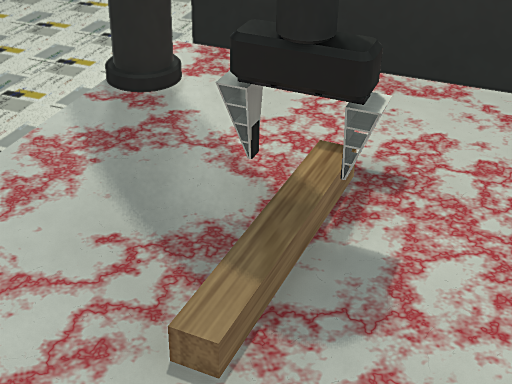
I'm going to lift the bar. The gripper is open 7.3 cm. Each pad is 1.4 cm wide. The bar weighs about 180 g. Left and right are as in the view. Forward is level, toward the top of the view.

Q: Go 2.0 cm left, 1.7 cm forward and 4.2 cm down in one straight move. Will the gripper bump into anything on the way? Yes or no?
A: Yes
